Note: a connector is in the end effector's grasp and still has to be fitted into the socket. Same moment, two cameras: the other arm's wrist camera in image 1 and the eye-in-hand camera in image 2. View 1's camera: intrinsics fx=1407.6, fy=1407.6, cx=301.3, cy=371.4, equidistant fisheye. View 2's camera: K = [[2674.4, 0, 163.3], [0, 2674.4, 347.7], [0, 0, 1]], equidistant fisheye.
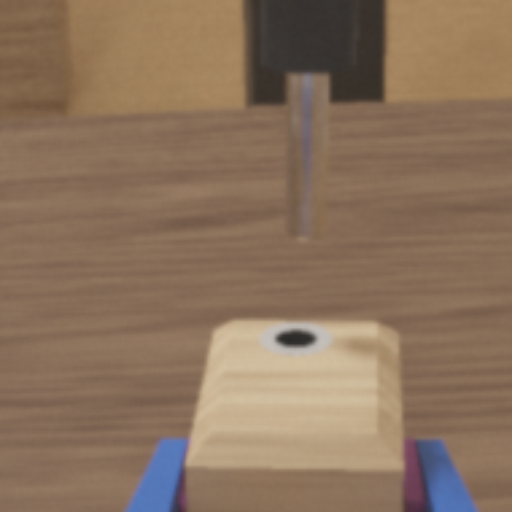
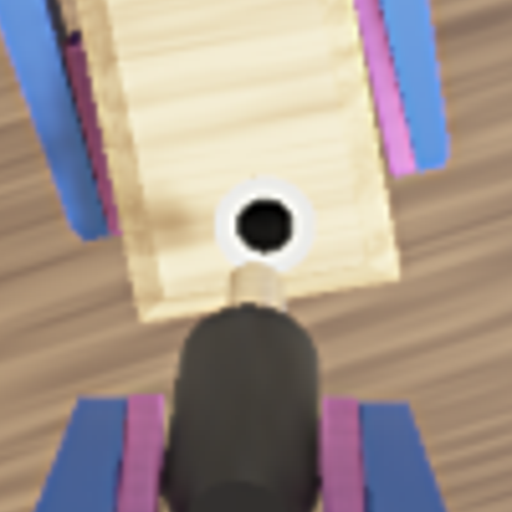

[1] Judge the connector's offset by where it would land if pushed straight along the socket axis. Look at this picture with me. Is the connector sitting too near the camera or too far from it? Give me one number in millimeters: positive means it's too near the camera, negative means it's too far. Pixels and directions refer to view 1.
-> -1 mm

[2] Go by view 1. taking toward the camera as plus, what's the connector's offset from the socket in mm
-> -1 mm

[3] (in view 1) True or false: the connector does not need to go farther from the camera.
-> True

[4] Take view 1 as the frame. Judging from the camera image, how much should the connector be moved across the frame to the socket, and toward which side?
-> 1 mm toward the left
